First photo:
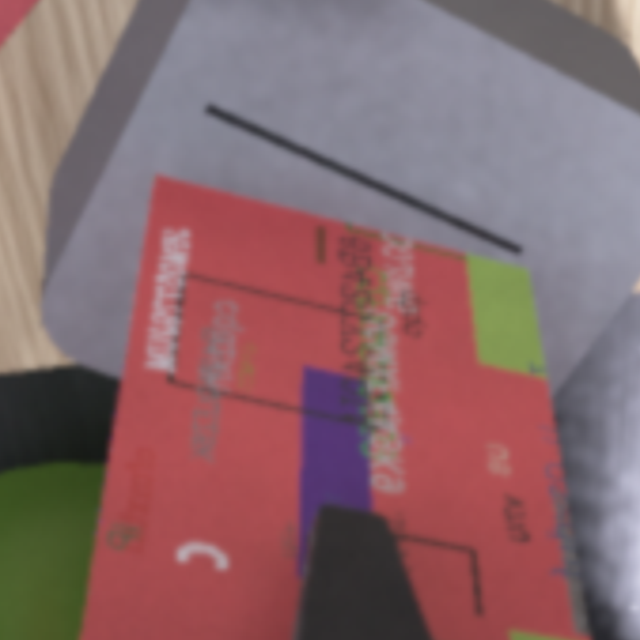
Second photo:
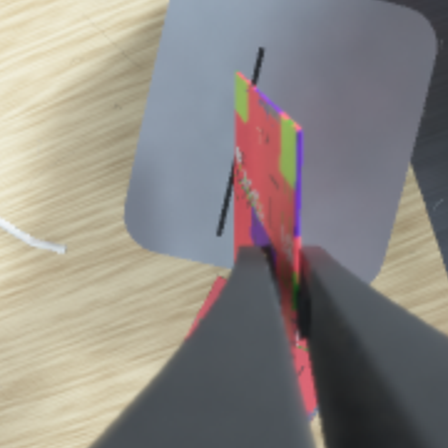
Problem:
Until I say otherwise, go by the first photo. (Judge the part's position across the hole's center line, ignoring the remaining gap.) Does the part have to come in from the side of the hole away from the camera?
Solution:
No
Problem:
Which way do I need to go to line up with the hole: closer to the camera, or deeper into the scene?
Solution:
Deeper into the scene.
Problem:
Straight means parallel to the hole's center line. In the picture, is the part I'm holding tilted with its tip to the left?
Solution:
No
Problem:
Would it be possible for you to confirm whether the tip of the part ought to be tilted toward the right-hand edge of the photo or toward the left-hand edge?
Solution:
It ought to be tilted toward the left-hand edge.
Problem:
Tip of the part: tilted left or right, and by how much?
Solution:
Right by 6°
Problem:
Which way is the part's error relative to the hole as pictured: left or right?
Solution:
Left
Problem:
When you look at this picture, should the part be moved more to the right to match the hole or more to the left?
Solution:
right
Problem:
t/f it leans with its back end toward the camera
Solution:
false
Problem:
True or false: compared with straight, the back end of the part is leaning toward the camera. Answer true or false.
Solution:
false
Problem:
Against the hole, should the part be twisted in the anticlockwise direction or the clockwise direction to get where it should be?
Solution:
clockwise
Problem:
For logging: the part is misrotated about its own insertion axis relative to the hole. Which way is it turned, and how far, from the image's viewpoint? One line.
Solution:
counterclockwise 13 degrees
